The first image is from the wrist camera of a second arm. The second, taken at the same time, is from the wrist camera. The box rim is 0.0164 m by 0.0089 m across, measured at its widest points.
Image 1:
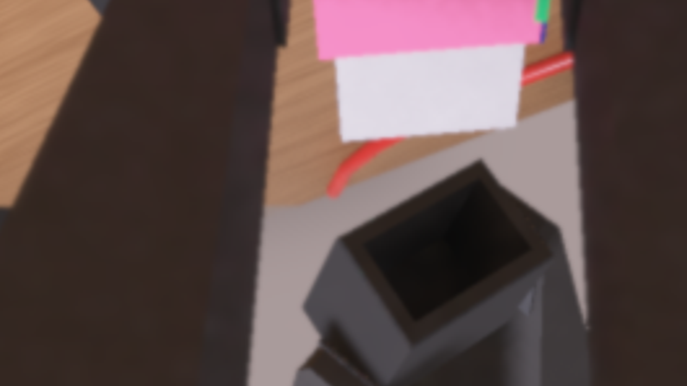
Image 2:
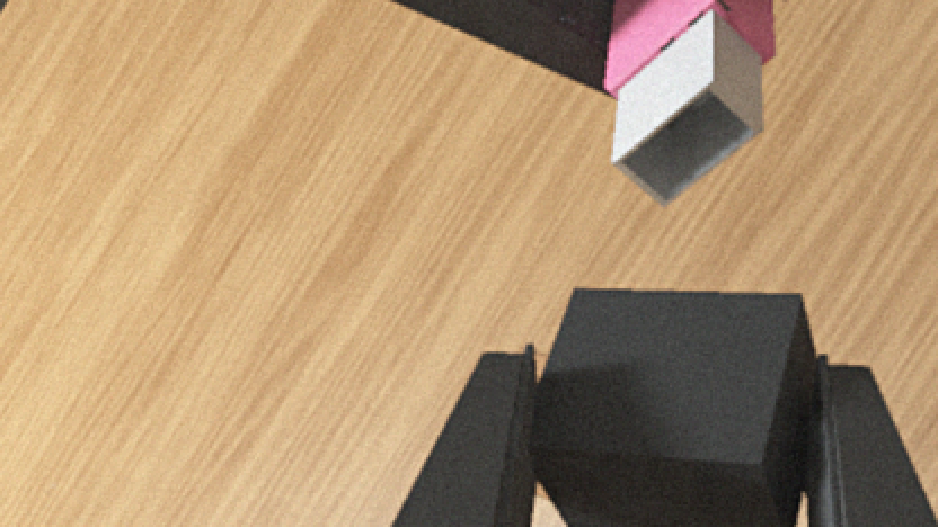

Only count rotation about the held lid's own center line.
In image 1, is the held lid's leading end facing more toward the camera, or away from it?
Toward

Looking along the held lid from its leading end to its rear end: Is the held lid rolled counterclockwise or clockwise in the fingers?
Clockwise

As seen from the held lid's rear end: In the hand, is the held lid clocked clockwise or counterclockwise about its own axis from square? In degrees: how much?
Counterclockwise, 16°
